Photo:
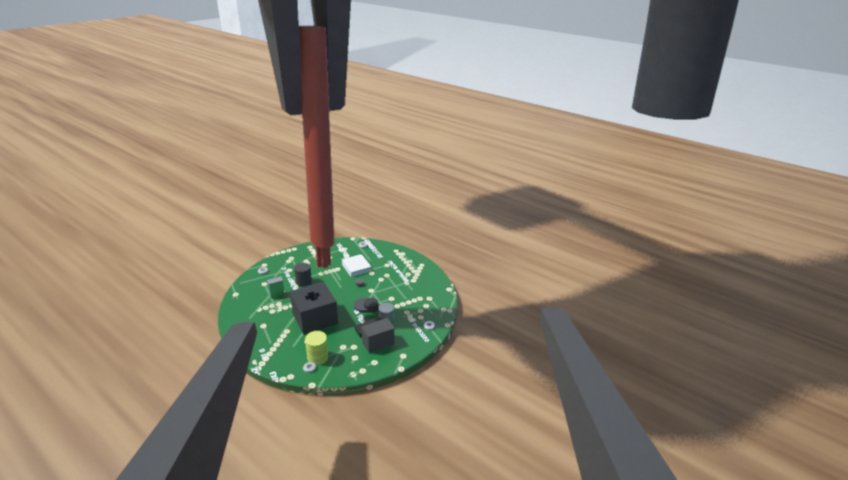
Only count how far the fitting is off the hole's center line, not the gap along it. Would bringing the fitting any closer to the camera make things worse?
No

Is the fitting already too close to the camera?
No

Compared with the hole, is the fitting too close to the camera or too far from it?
Too far

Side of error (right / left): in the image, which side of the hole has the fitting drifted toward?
Right

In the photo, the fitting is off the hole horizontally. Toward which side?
The right side

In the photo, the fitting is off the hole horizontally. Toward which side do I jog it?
The left side

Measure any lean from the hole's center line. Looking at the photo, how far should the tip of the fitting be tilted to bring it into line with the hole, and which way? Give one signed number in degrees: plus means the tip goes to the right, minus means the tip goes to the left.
2.0°

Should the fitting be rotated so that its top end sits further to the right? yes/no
no

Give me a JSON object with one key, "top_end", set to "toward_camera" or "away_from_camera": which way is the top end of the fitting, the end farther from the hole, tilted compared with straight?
{"top_end": "away_from_camera"}

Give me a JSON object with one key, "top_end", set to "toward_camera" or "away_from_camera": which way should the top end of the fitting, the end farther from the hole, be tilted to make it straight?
{"top_end": "toward_camera"}

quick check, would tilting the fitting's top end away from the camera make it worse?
yes
